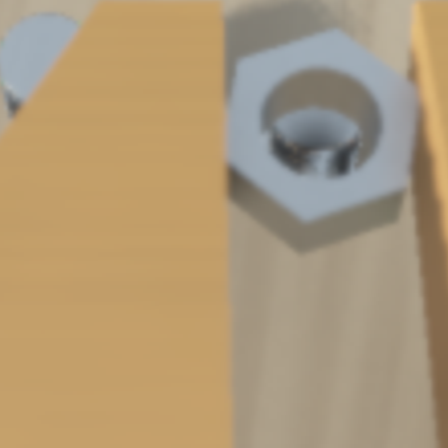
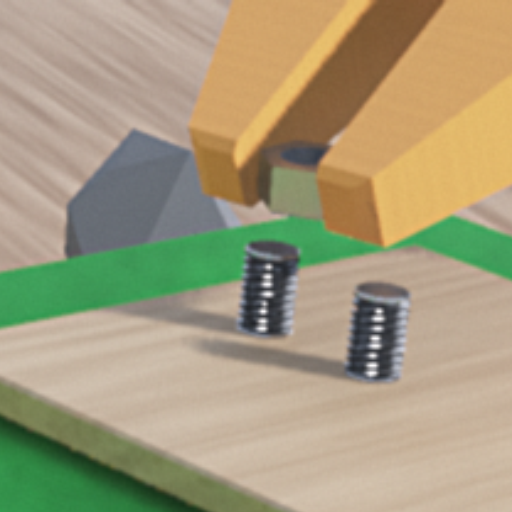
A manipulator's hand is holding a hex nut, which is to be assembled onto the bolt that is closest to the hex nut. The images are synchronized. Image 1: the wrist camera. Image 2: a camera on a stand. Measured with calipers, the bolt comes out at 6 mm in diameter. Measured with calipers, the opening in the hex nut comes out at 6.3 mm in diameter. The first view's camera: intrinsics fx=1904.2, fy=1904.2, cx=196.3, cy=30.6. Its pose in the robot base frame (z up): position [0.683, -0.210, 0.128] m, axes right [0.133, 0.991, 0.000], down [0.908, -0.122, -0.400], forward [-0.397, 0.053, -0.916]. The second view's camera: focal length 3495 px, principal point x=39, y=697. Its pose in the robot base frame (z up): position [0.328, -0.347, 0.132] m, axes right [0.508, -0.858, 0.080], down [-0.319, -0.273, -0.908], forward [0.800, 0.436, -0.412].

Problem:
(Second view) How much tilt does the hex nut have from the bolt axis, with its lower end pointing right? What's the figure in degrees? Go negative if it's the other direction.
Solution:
2

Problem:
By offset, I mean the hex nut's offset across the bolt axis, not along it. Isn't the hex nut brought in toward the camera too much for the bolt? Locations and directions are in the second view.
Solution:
No

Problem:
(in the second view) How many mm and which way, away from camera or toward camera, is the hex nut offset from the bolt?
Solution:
4.0 mm away from the camera.

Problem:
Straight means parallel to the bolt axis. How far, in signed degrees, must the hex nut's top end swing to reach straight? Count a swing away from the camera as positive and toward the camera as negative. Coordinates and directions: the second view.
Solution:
+3°
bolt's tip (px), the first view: x=315, y=102
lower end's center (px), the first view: x=315, y=161
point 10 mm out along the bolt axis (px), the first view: x=326, y=31
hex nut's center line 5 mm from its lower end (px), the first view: x=321, y=123
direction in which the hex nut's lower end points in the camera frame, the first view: [0.00, 0.46, 0.89]
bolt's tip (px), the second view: x=273, y=248
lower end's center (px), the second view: x=307, y=203
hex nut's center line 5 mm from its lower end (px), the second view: x=310, y=157
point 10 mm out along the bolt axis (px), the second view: x=283, y=154
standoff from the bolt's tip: 3.9 mm
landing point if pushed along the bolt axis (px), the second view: x=303, y=240
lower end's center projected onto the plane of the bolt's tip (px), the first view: x=311, y=185
